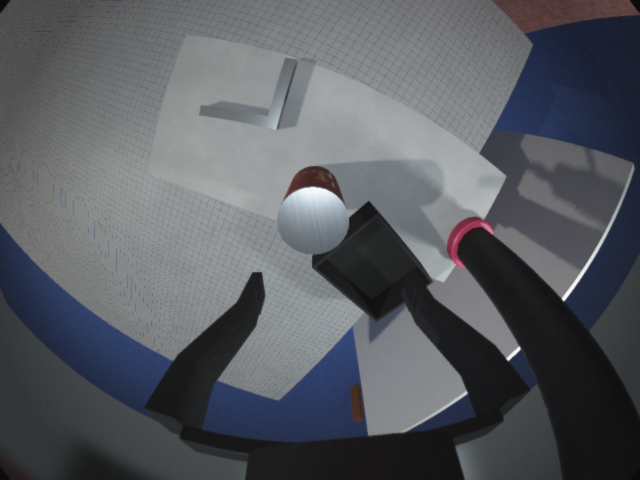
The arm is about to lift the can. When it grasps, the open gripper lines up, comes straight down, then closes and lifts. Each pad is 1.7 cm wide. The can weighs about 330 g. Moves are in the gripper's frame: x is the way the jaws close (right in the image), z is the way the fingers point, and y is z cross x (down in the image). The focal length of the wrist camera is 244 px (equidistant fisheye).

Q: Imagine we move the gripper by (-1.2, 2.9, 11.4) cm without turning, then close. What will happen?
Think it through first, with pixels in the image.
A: Open fingertips: (276, 240) and (355, 240)
Their height above the table: 10.0 cm
Way in: clear.
The fingers overlap it by 2.2 cm from their tips.
They meet a corner or a slope.
That's too steep for friction to hold.
Answer: It slips out as the fingers close.

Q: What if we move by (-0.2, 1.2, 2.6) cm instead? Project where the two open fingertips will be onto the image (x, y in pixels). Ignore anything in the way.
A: (269, 275) and (387, 275)

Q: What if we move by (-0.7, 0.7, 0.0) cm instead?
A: (254, 293) and (391, 292)

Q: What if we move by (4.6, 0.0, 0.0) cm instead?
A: (343, 284) and (466, 278)

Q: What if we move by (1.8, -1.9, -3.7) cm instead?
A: (285, 302) and (467, 294)
